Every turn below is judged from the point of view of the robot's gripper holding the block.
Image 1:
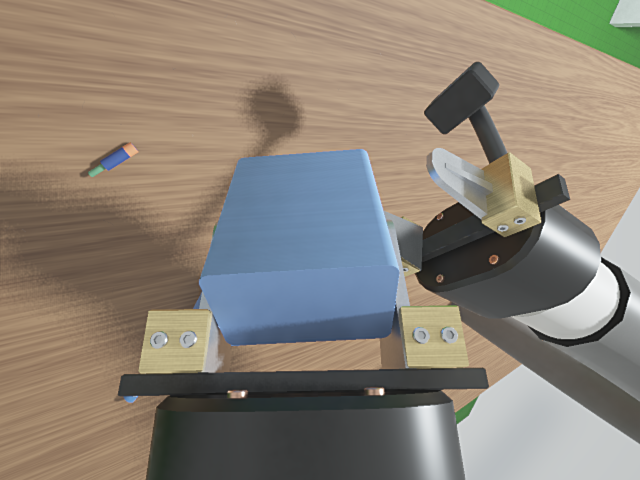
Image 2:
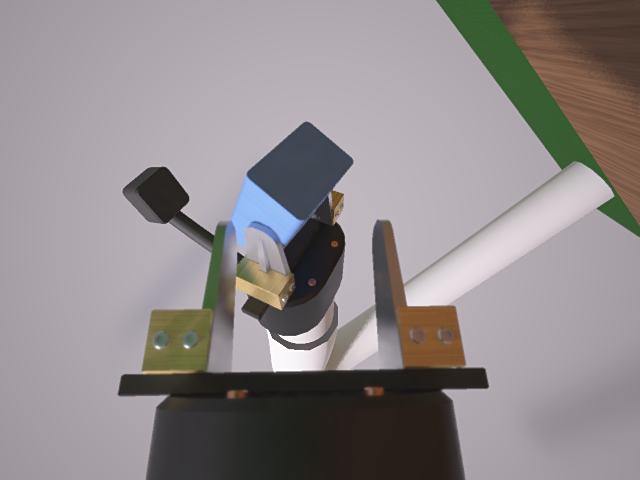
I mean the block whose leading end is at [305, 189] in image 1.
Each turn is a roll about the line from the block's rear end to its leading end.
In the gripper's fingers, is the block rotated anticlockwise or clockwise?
Anticlockwise

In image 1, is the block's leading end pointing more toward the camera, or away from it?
Away

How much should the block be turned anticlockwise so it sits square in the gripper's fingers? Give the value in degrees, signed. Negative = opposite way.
-5
